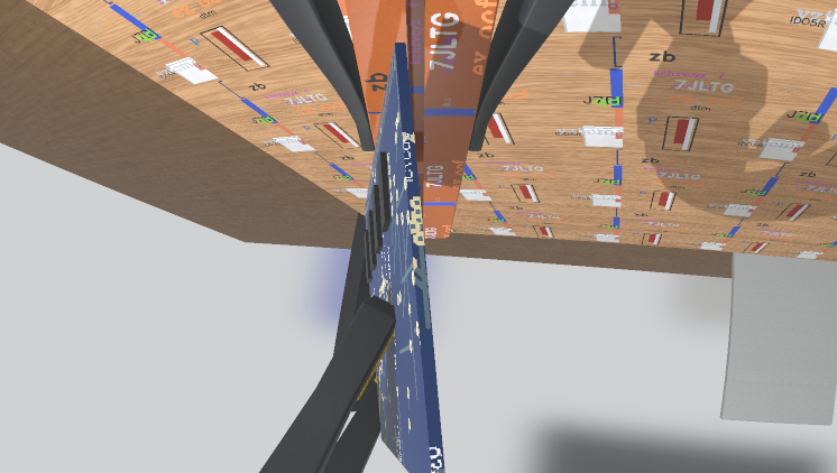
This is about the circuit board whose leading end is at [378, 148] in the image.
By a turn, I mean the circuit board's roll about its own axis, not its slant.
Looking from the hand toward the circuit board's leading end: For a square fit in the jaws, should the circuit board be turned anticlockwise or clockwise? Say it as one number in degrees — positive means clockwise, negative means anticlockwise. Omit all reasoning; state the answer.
-16
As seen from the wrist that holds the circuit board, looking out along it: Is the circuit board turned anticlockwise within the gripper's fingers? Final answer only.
No
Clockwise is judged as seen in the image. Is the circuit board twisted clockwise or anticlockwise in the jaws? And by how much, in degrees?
16° clockwise
